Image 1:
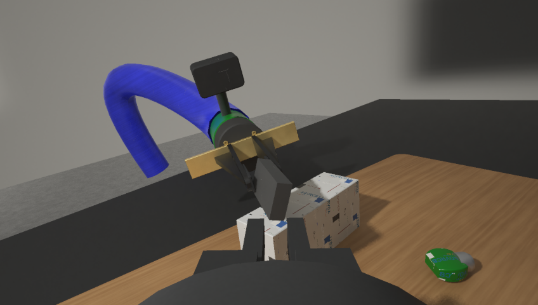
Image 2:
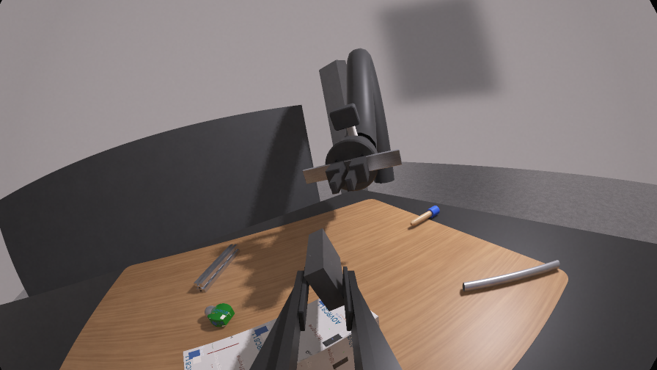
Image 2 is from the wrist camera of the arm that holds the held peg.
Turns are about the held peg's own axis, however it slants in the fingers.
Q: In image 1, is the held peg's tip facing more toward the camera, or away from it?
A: toward

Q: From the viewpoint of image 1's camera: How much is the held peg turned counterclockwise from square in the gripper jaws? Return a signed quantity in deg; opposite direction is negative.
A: -28.0

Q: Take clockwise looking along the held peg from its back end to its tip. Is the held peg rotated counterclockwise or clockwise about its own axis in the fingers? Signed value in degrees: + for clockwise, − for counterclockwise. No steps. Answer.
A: -28.0

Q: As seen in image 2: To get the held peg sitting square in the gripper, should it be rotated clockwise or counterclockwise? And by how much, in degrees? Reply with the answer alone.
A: 28.0 degrees clockwise
